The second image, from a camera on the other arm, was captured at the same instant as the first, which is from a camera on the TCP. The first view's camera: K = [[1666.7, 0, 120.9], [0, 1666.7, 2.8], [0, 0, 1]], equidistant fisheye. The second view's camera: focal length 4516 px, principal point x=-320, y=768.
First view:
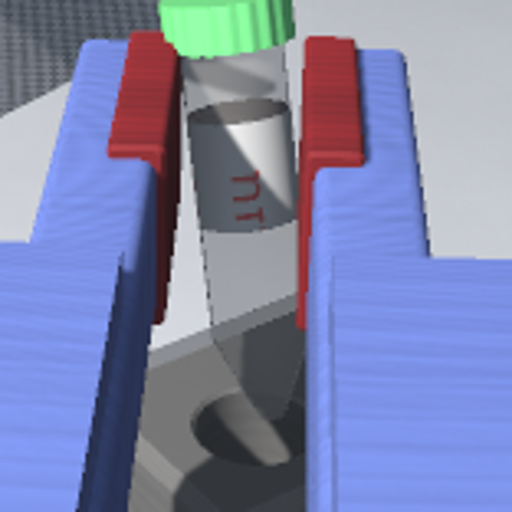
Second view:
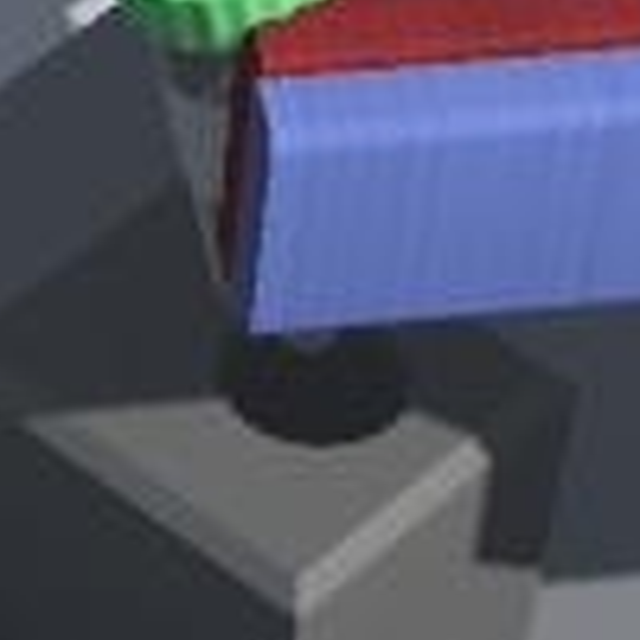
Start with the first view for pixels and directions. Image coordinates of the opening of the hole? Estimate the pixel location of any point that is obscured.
x=255, y=424
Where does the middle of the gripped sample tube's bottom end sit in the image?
x=271, y=415
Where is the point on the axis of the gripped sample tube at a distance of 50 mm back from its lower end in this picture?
x=226, y=14
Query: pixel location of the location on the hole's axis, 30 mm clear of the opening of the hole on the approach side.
x=264, y=218
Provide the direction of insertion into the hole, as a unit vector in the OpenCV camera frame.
[0.01, 0.91, 0.41]
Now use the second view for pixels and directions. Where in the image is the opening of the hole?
x=314, y=370
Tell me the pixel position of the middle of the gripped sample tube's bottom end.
x=313, y=336
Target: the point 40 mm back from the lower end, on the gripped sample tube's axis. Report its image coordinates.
x=238, y=21
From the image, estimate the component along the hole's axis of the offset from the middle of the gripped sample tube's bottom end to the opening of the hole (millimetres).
1.7 mm
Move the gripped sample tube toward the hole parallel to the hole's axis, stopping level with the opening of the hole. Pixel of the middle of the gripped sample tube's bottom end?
x=311, y=351
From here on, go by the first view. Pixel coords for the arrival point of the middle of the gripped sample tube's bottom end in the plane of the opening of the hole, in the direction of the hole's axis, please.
x=271, y=425
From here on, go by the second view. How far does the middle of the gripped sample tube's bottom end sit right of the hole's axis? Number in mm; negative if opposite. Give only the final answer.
-0.4
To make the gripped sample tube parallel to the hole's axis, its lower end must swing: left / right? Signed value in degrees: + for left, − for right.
11
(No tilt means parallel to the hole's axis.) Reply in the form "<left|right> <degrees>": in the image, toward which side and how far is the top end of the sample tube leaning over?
left 11
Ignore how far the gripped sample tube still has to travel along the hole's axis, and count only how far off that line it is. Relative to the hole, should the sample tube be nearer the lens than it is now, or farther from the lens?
Nearer
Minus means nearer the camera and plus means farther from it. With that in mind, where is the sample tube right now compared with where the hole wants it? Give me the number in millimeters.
+1.9 mm
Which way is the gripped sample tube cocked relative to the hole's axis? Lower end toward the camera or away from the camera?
Away
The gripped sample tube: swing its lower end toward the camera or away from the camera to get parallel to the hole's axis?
Toward
